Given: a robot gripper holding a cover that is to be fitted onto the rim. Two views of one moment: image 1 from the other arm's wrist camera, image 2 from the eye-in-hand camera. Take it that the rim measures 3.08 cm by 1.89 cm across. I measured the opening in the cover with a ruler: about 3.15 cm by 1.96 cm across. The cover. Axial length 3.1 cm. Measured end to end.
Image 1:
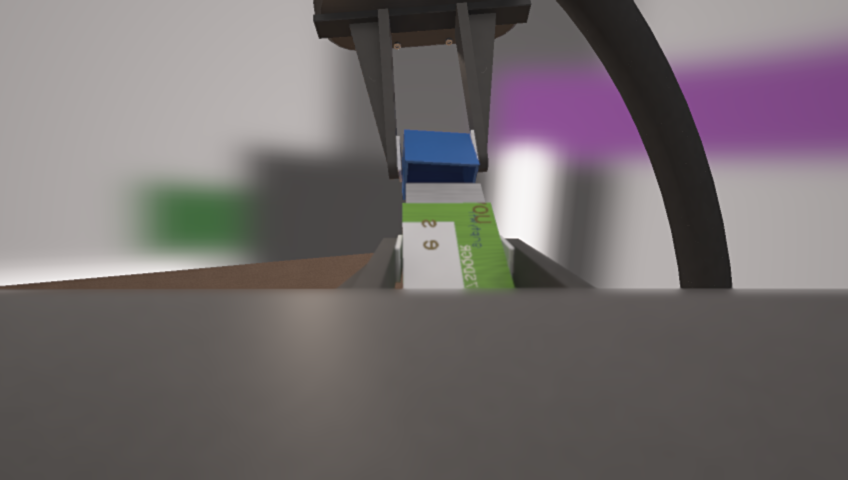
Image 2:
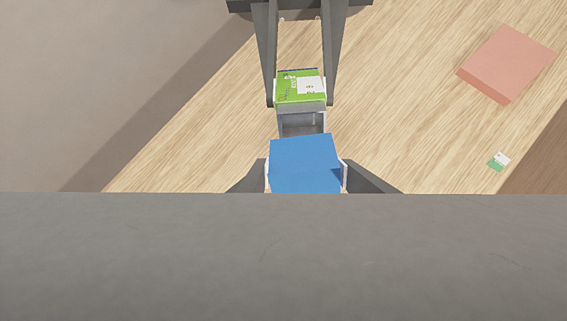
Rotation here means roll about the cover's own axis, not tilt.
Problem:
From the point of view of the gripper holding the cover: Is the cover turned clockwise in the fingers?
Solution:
no
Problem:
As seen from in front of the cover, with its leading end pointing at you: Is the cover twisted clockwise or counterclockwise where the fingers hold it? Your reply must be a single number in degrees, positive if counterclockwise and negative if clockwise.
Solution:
-9
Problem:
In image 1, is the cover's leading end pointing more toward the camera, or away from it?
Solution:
toward
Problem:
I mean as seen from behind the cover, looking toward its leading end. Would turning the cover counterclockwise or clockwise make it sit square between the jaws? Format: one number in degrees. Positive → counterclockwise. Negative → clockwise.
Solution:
-9
